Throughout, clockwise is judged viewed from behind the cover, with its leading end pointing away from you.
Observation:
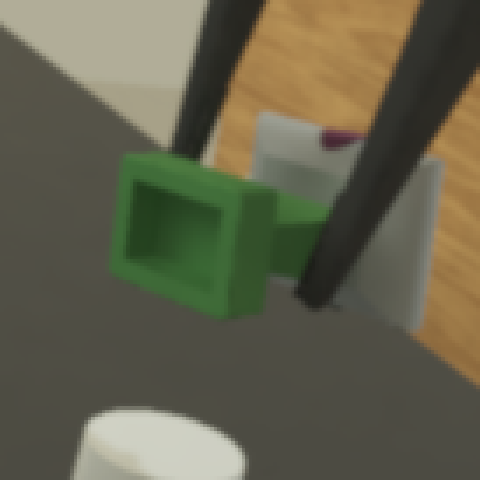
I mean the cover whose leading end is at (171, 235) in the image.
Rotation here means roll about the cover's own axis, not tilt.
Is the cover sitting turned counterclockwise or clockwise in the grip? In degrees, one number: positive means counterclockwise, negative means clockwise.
-20
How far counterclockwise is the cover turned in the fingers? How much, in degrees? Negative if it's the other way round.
-20
